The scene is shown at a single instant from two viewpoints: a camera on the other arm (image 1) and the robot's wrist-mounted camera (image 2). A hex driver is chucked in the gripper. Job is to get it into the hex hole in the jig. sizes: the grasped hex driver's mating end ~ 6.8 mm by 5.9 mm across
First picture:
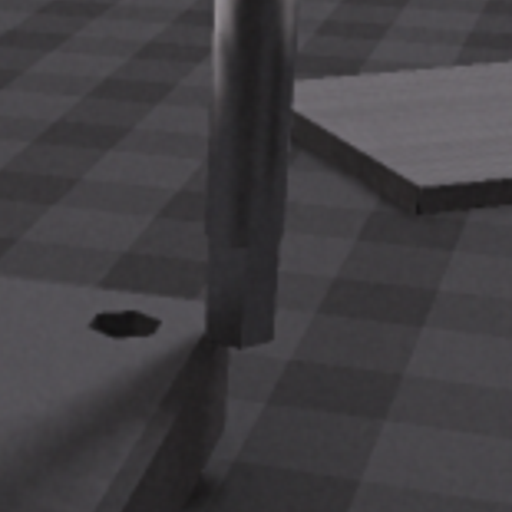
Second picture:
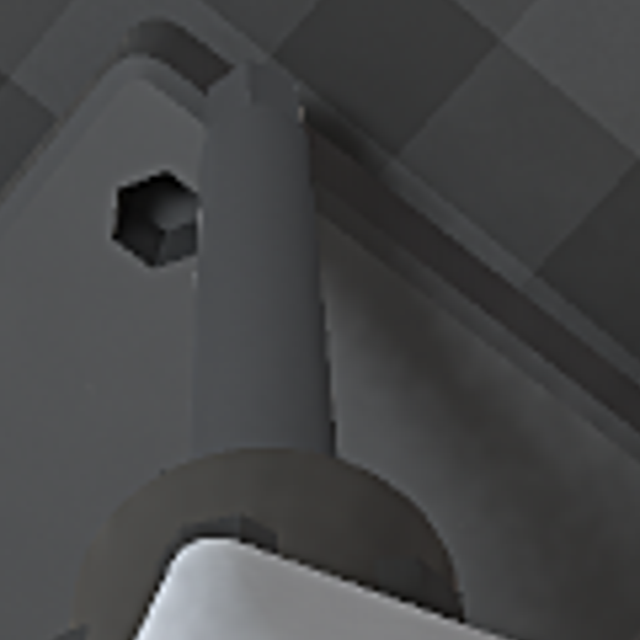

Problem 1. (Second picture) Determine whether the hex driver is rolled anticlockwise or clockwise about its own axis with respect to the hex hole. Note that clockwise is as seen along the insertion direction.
anticlockwise

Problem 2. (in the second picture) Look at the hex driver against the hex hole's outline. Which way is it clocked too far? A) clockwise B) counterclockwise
B

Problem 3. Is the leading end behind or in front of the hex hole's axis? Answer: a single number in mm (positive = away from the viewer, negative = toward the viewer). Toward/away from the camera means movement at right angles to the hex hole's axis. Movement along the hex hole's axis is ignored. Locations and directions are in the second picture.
-9.6

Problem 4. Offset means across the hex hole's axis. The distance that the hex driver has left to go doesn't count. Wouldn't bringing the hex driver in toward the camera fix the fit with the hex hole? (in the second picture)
No

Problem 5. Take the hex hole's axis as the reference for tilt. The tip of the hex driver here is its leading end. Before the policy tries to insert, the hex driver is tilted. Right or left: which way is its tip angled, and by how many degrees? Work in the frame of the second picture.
Left, 5 degrees

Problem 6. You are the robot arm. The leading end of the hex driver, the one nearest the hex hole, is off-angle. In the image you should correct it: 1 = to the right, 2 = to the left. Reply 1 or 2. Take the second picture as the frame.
1

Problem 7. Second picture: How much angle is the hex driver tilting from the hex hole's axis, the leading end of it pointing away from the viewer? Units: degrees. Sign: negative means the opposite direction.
-1

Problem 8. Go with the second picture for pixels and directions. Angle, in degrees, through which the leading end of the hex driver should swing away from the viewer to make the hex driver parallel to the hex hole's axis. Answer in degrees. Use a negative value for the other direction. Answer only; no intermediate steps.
1
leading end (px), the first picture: (238, 334)
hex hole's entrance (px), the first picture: (124, 324)
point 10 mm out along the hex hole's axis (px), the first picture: (128, 219)
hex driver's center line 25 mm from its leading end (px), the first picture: (253, 64)
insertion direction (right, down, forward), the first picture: [0.01, 0.90, 0.43]
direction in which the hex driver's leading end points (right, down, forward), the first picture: [0.03, 0.87, 0.50]
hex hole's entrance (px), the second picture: (160, 220)
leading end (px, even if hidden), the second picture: (255, 106)
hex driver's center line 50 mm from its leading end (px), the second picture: (262, 441)
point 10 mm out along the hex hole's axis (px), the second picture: (144, 270)
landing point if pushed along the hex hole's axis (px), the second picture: (255, 104)
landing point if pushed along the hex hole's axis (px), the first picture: (238, 338)

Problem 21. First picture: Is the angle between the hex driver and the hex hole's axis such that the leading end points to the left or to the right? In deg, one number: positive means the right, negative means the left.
0
